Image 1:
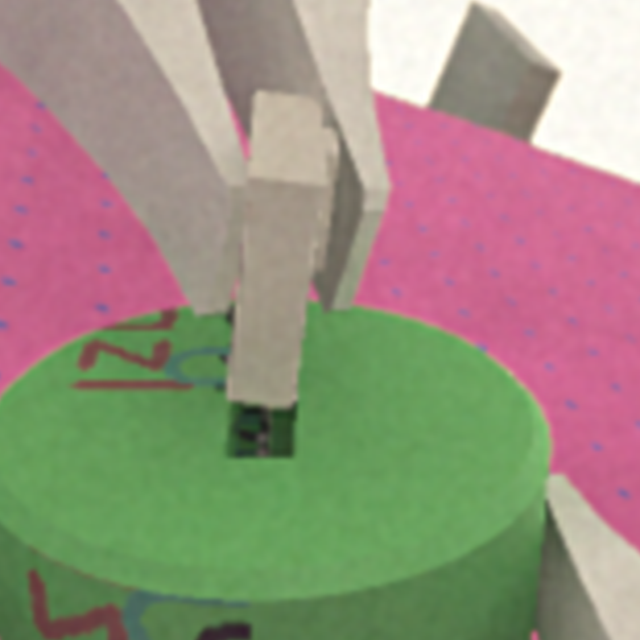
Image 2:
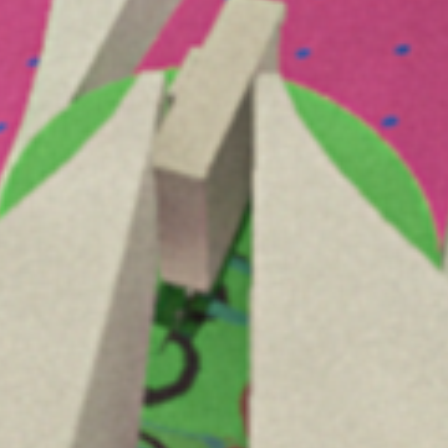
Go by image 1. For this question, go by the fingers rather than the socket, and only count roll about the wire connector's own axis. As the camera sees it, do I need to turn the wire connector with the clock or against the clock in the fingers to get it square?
against

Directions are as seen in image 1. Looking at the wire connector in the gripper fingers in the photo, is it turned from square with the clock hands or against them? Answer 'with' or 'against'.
with

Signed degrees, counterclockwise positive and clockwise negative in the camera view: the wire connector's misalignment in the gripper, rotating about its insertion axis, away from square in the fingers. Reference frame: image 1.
-18°

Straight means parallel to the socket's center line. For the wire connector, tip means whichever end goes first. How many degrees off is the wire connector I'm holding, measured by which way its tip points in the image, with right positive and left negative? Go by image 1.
-8°

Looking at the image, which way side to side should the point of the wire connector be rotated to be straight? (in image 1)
Right

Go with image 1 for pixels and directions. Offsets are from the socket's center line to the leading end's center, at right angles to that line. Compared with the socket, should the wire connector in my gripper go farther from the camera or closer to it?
It should go farther from the camera.

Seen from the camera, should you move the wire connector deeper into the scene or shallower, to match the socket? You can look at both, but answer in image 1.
Deeper
